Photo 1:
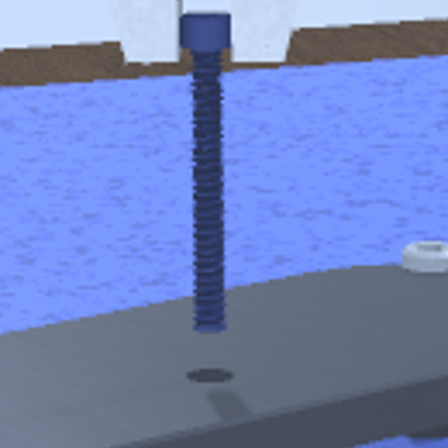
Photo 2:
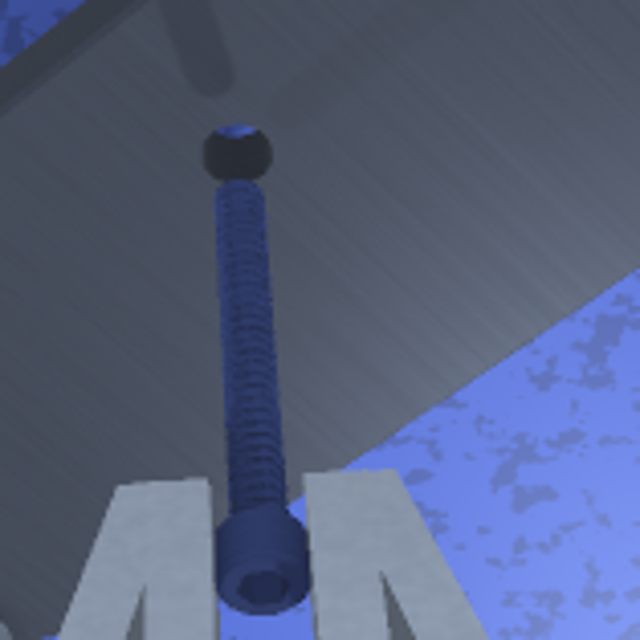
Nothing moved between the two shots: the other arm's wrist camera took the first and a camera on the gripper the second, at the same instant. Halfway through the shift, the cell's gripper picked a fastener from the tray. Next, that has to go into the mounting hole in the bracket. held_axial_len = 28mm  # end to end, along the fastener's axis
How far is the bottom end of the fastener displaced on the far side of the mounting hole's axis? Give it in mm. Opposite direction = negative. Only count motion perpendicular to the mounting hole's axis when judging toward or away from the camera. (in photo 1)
0.0
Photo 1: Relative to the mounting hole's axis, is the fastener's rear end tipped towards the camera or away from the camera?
away
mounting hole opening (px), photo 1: (210, 375)
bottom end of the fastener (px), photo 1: (210, 329)
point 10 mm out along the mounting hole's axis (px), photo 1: (209, 265)
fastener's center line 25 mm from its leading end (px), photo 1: (206, 44)
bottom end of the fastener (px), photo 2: (239, 197)
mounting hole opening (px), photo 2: (237, 154)
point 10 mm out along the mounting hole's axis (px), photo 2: (242, 261)
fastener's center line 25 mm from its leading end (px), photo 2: (260, 544)
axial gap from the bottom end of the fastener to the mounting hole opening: 4.2 mm
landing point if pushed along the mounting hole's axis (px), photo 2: (237, 154)
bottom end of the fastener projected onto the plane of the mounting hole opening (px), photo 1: (210, 376)
